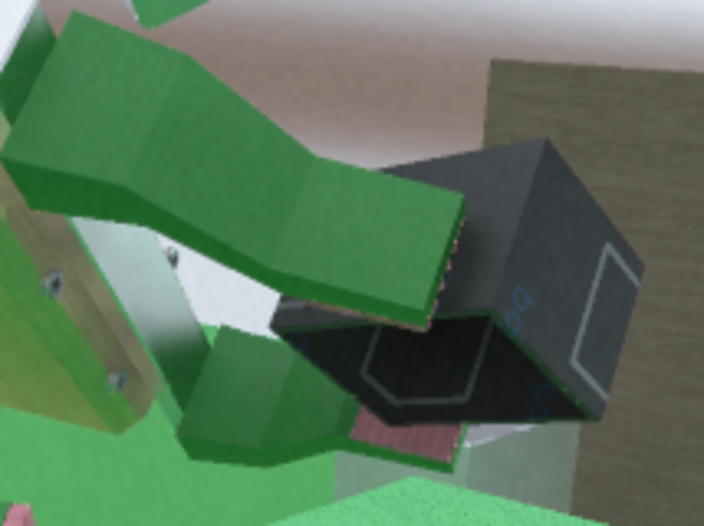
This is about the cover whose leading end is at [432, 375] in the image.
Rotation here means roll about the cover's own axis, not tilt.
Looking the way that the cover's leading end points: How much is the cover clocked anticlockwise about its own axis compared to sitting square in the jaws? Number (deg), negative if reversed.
-30

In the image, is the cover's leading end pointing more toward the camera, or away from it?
toward

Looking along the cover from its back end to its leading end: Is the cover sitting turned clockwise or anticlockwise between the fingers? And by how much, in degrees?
clockwise, 30°

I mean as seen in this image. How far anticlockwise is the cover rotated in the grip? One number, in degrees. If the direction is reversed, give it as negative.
30
